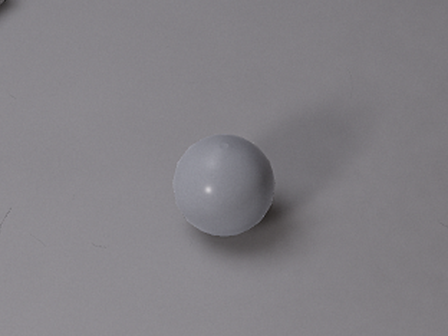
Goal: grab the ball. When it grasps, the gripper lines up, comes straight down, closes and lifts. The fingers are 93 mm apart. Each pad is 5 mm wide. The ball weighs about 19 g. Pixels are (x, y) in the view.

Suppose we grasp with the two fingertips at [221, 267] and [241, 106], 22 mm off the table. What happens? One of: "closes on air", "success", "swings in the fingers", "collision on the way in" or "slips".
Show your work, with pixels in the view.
Way in: clear.
The fingers overlap it by 17 mm from their tips.
Width at the pads: 38 mm
Once gripped, the pads press on it about 10° from head-on.
Weight: about 19 g
Center of mass: [224, 184], 3 mm horizontally from the middle of where it's gripped
The pads can hold that.
Answer: success
